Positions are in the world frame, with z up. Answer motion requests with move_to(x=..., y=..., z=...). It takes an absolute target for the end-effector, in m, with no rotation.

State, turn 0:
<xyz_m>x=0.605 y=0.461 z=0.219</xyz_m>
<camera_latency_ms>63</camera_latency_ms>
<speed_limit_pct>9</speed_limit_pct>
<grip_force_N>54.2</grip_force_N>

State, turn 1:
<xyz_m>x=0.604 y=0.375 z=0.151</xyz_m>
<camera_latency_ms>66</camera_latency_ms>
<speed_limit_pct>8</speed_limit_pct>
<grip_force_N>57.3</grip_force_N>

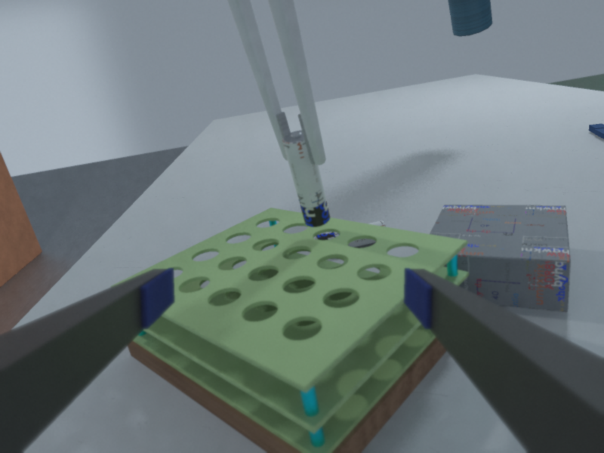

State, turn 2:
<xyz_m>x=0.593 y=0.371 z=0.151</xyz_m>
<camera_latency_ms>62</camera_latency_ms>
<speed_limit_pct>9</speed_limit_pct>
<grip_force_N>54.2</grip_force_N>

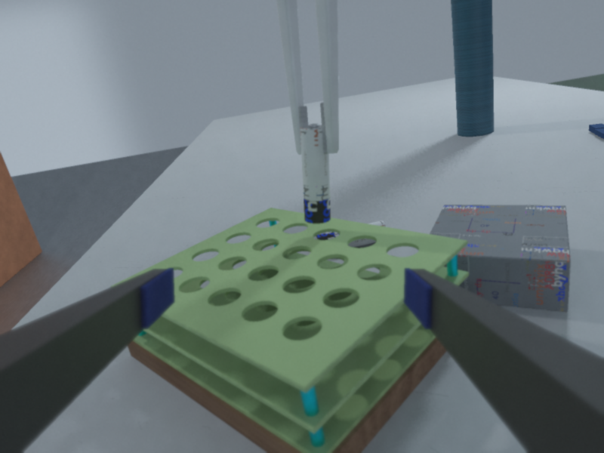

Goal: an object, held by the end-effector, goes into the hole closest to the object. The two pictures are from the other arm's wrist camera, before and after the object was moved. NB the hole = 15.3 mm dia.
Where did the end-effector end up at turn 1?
x=0.604 y=0.375 z=0.151

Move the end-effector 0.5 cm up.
move_to(x=0.593, y=0.371, z=0.156)
